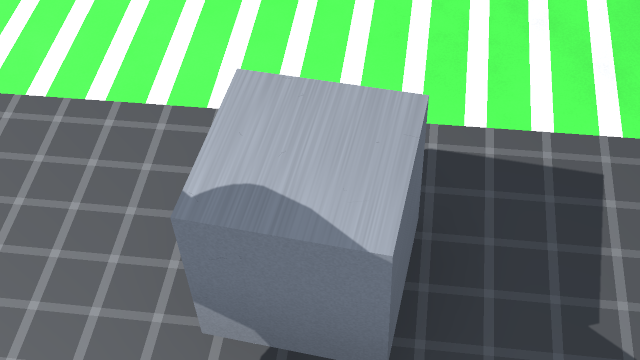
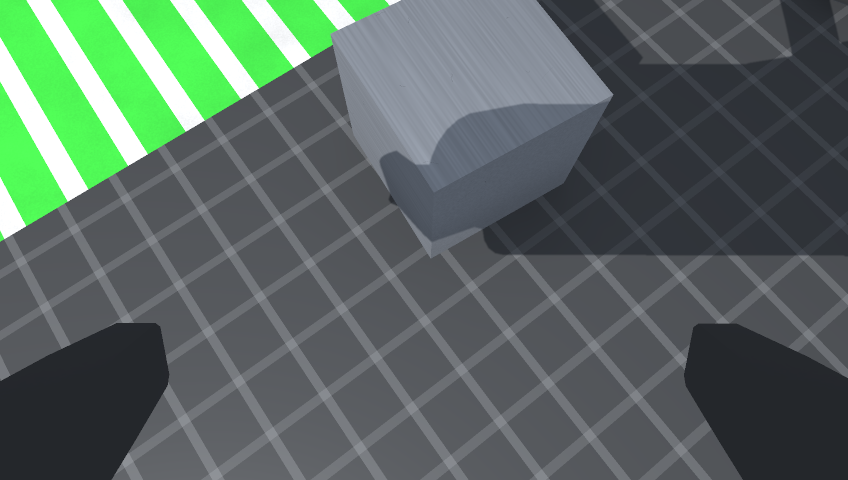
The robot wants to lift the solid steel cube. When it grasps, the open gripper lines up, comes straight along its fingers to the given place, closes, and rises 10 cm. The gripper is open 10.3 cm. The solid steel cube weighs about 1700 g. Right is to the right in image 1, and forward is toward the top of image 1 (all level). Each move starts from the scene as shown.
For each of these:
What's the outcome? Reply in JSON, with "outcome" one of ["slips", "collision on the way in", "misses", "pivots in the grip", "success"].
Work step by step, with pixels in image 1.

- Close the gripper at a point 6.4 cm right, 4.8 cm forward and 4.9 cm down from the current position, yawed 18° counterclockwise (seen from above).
Open fingertips: (146, 163) and (452, 277)
Their height above the table: 3.9 cm
Way in: clear.
The fingers overlap it by 3.3 cm from their tips.
Width at the pads: 6.4 cm
Once gripped, the pads press on it about 5° from head-on.
Weight: about 1700 g
Center of mass: (311, 218)
That's more twist than the pads can resist.
Answer: {"outcome": "pivots in the grip"}

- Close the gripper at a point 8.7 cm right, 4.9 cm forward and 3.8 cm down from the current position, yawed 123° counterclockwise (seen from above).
Open fingertips: (333, 343) and (391, 69)
Their height above the table: 5.0 cm
Way in: clear.
The fingers overlap it by 1.7 cm from their tips.
Width at the pads: 6.0 cm
Once gripped, the pads press on it head-on.
Weight: about 1700 g
Center of mass: (311, 218)
That's more twist than the pads can resist.
Answer: {"outcome": "pivots in the grip"}
